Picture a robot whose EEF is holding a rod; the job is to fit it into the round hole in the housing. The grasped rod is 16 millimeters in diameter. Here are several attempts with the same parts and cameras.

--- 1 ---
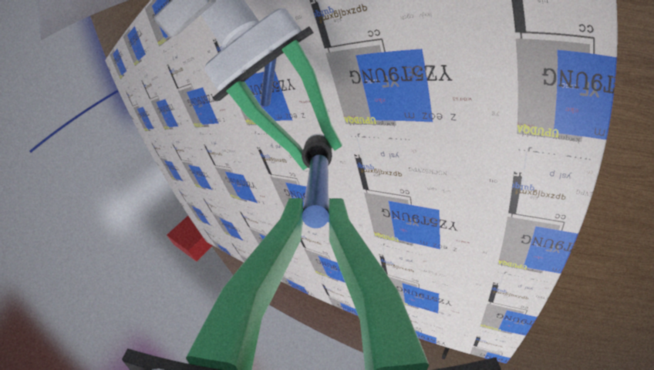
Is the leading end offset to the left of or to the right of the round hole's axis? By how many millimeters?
Right, 3.0 mm
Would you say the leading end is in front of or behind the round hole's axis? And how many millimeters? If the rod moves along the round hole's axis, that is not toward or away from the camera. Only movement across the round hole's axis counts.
In front, 0.5 mm
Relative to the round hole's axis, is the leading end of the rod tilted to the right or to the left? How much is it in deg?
Left, 0.9°
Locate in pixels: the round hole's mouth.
[316, 156]
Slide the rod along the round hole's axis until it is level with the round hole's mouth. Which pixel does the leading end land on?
[320, 156]
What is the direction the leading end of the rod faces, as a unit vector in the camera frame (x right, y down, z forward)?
[0.00, -0.41, 0.91]

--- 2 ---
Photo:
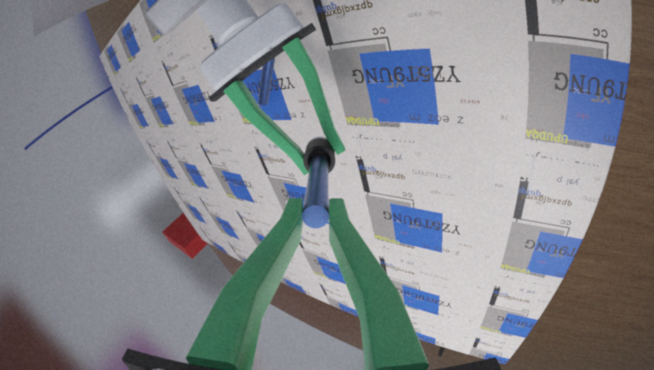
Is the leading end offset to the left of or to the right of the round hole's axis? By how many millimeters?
0.0 mm
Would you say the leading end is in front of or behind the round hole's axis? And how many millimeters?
0.0 mm
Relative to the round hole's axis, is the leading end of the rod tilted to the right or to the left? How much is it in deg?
0.0°
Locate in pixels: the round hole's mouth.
[319, 161]
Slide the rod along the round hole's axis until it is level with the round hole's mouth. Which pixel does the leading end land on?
[319, 161]
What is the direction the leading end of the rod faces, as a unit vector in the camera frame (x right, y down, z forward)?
[0.00, -0.41, 0.91]

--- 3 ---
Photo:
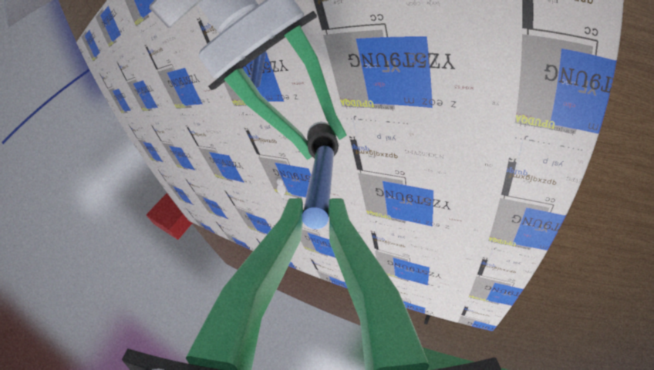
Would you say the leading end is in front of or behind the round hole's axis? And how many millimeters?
In front, 1.0 mm
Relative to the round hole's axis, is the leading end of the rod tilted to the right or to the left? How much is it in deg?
Right, 7.9°
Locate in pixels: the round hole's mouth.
[323, 146]
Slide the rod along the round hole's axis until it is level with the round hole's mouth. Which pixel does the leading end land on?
[323, 145]
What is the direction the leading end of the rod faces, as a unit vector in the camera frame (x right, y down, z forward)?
[0.06, -0.50, 0.86]

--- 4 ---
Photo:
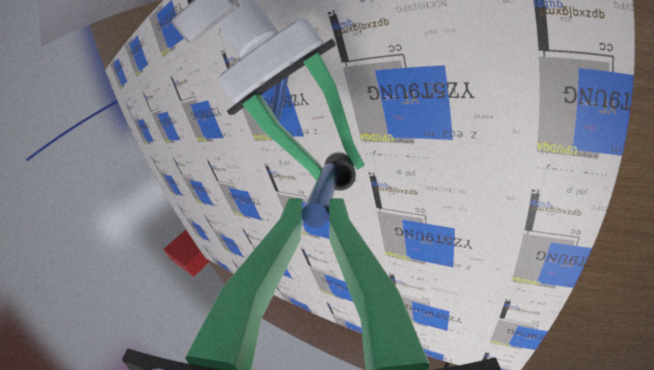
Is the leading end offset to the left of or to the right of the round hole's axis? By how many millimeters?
Left, 8.5 mm
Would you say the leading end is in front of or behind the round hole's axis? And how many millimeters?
In front, 5.5 mm
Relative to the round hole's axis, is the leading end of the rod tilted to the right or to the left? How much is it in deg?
Right, 6.3°
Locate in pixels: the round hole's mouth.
[340, 175]
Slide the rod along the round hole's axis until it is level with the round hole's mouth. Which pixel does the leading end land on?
[330, 170]
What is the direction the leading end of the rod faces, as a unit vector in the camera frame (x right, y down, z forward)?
[0.11, -0.32, 0.94]

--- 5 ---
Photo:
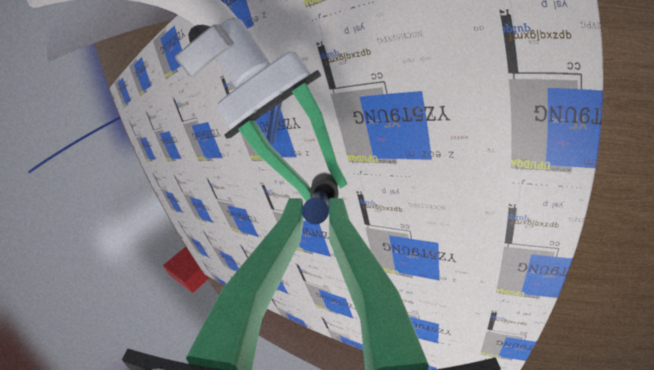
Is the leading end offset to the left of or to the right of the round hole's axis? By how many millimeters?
Left, 4.2 mm
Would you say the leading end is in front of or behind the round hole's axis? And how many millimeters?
In front, 3.9 mm
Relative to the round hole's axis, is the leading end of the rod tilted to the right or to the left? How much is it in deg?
Right, 0.8°
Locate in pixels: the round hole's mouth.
[324, 193]
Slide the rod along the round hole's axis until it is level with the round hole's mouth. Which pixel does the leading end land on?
[320, 190]
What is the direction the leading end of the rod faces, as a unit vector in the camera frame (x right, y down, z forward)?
[0.00, -0.02, 1.00]

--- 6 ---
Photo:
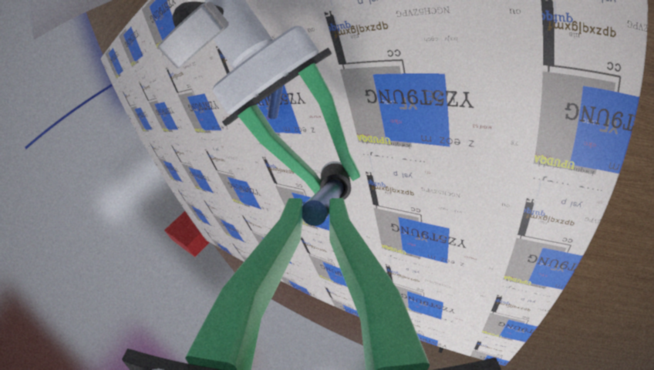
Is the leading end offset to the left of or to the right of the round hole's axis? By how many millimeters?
Left, 1.1 mm
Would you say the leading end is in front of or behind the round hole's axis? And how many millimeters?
In front, 3.1 mm
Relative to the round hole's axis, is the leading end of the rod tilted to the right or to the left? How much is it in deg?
Right, 7.9°
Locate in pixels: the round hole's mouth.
[335, 188]
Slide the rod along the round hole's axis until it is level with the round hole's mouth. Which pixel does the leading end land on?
[334, 185]
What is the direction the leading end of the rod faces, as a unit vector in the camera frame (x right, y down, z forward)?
[0.16, -0.15, 0.98]

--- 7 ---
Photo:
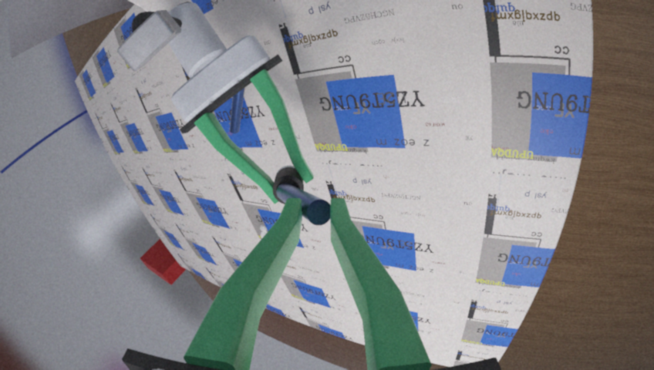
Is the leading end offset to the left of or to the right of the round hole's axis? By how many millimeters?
Left, 2.6 mm
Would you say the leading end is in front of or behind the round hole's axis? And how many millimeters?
In front, 2.2 mm
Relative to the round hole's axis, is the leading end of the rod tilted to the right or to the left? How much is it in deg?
Left, 13.7°
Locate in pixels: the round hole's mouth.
[288, 190]
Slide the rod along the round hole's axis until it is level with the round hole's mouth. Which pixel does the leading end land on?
[285, 187]
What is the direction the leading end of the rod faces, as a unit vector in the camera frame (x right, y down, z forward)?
[-0.36, -0.11, 0.93]

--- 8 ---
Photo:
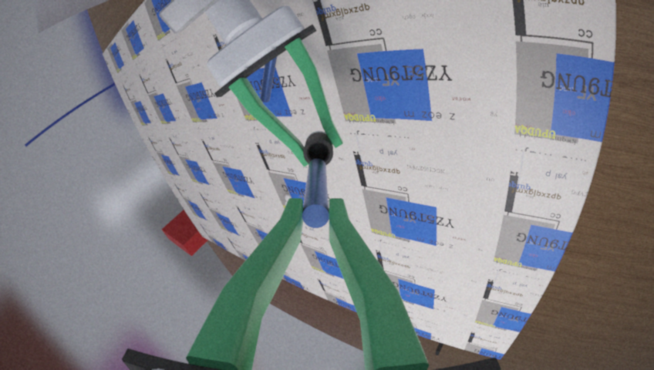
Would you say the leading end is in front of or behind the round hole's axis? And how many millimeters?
Behind, 4.6 mm
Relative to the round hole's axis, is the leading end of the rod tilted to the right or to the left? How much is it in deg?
Left, 0.9°
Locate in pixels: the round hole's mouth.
[318, 153]
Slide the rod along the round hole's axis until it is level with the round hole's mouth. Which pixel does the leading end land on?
[318, 157]
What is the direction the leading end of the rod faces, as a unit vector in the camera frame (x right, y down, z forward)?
[-0.02, -0.37, 0.93]
